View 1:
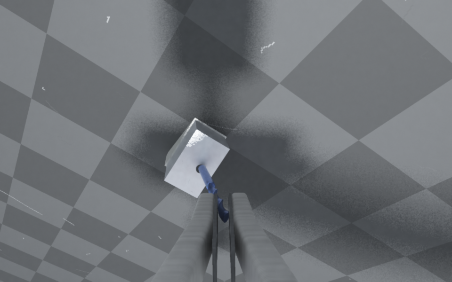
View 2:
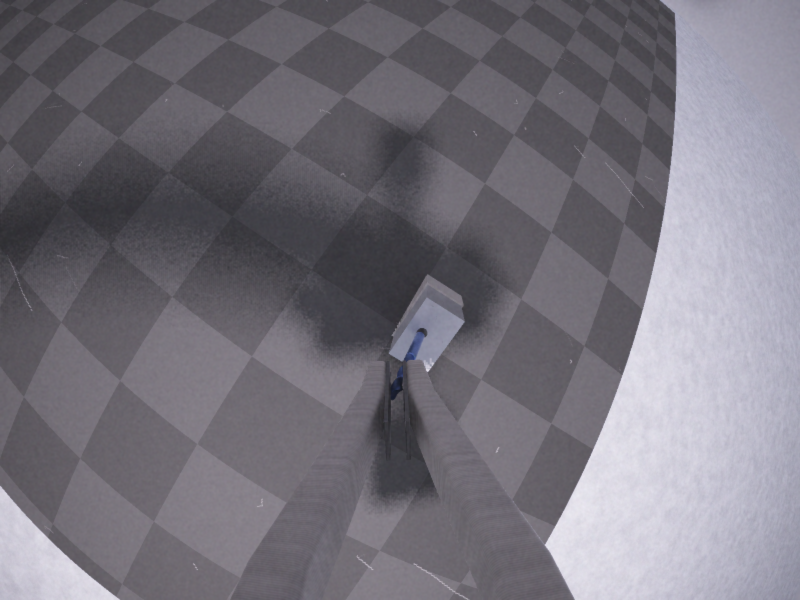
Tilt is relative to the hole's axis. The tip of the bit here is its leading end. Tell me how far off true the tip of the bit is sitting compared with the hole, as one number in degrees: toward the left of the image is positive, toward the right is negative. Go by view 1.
7°

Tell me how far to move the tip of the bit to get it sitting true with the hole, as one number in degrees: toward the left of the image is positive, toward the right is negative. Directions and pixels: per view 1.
-7°

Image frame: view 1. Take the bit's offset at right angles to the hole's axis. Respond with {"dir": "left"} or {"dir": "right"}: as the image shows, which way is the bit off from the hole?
{"dir": "right"}
